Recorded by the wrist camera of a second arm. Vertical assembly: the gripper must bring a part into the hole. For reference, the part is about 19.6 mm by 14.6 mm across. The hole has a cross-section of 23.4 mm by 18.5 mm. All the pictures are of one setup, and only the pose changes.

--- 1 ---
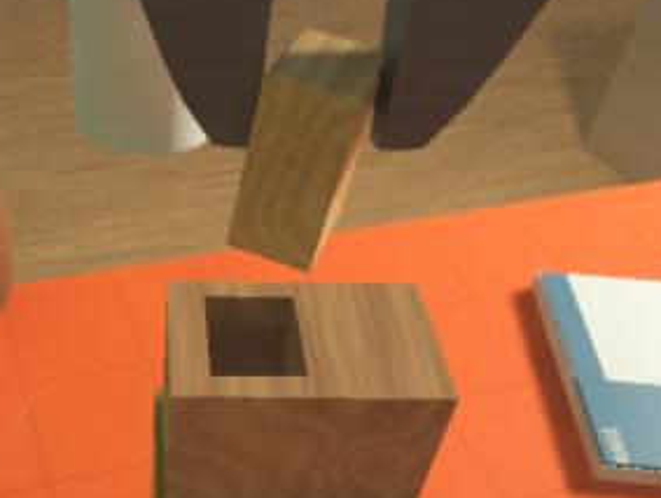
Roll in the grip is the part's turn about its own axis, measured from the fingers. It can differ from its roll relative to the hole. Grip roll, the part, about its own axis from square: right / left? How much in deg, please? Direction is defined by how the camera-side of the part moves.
Left, 24 degrees
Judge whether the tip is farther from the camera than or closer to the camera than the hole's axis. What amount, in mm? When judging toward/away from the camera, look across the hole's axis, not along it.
Closer, 0.9 mm
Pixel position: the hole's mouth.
(253, 334)
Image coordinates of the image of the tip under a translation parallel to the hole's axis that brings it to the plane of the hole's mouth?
(266, 339)

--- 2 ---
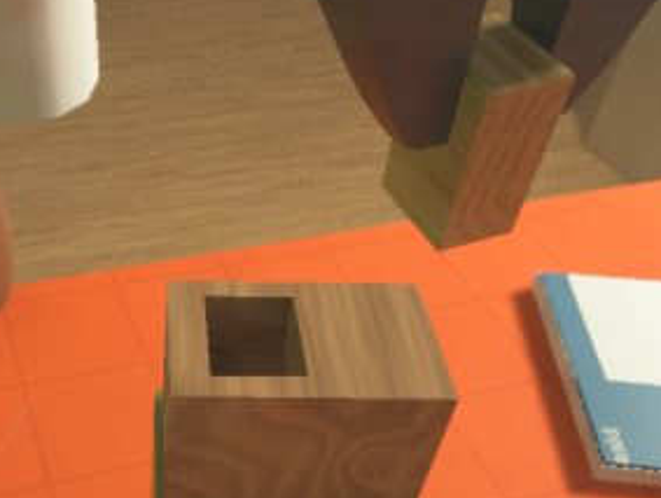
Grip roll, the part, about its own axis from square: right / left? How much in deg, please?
0 degrees
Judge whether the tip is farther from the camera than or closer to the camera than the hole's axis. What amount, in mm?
Farther, 14.1 mm
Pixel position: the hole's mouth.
(253, 334)
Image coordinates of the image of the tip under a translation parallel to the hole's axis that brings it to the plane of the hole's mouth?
(408, 320)

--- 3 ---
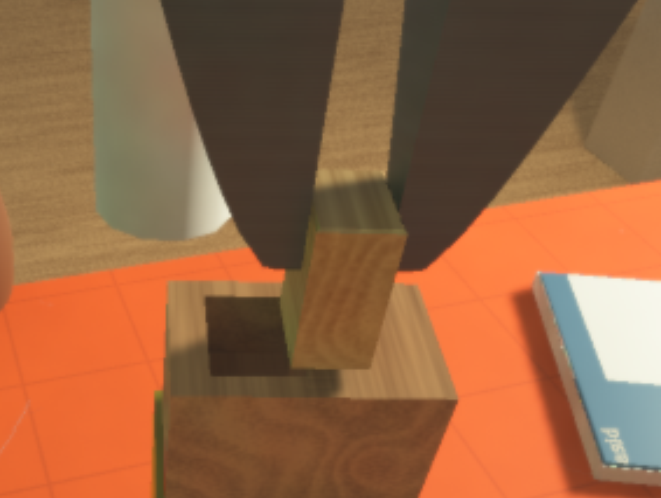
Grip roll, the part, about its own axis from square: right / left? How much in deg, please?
0 degrees
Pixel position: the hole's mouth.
(253, 334)
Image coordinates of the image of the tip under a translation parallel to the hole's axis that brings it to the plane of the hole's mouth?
(320, 344)

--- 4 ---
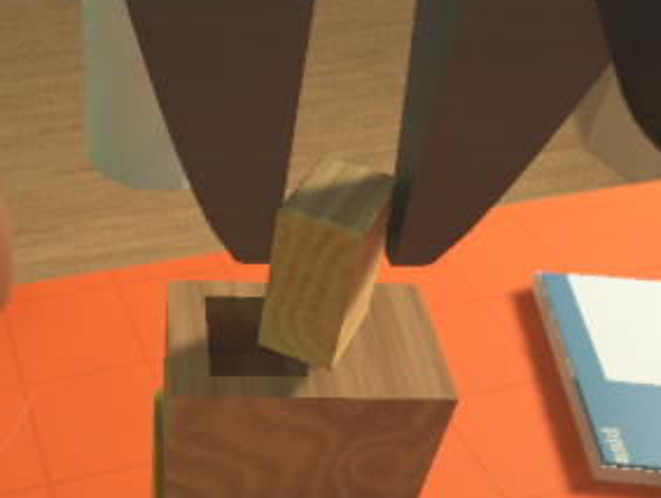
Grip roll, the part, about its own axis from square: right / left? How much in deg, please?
Left, 30 degrees
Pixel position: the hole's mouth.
(253, 334)
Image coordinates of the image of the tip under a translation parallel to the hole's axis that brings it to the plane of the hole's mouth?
(310, 342)

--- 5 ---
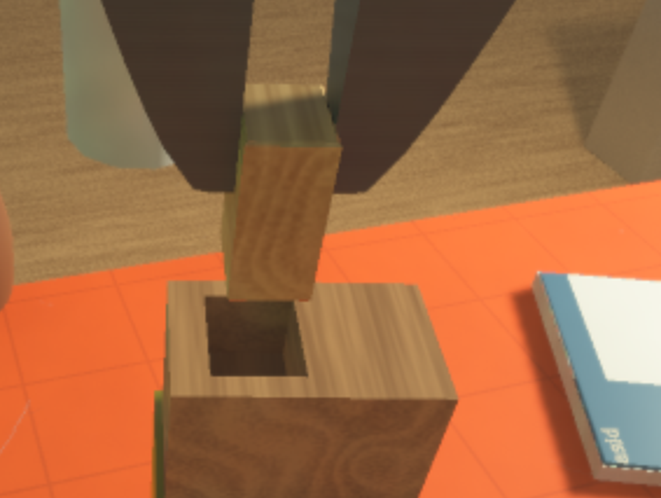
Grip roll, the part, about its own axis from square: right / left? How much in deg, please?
0 degrees
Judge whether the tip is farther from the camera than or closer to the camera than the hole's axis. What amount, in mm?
0.0 mm
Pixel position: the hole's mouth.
(253, 334)
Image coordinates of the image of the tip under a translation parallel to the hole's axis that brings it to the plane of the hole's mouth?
(253, 334)
